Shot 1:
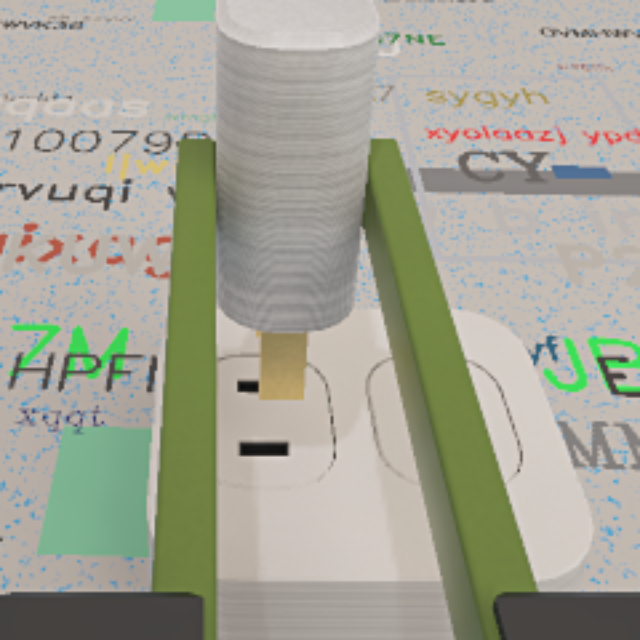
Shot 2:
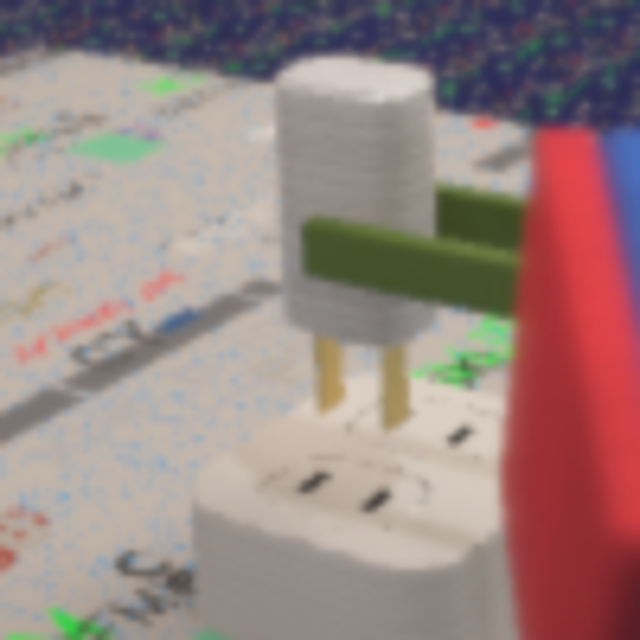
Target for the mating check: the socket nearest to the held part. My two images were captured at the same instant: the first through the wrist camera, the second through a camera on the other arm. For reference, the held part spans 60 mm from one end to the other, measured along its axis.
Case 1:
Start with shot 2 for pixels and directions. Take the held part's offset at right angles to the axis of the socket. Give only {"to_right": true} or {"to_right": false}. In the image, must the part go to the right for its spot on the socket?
{"to_right": false}
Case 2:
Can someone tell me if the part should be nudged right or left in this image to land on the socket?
It should be nudged left.
